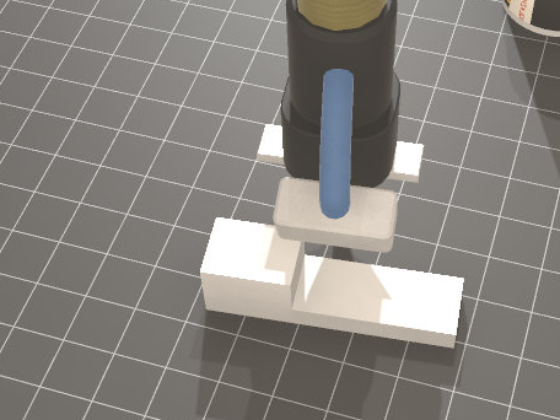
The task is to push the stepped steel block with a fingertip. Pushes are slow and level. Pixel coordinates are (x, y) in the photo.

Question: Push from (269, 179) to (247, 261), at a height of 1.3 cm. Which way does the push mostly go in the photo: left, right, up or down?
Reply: down

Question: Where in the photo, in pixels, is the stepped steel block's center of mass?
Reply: (304, 282)

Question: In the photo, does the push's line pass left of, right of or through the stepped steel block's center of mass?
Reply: Left of it

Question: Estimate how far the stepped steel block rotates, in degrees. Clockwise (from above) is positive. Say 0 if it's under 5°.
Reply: -11
